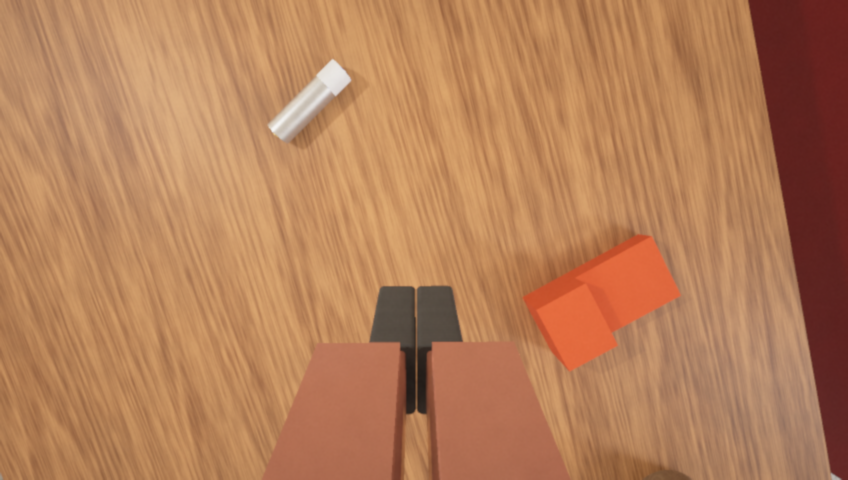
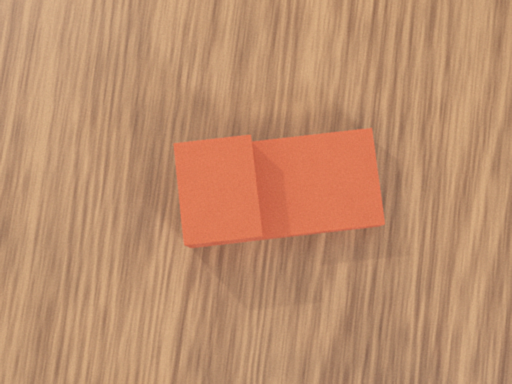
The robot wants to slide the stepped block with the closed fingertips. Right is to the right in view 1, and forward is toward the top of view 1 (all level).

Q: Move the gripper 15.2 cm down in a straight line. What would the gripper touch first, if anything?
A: Nothing
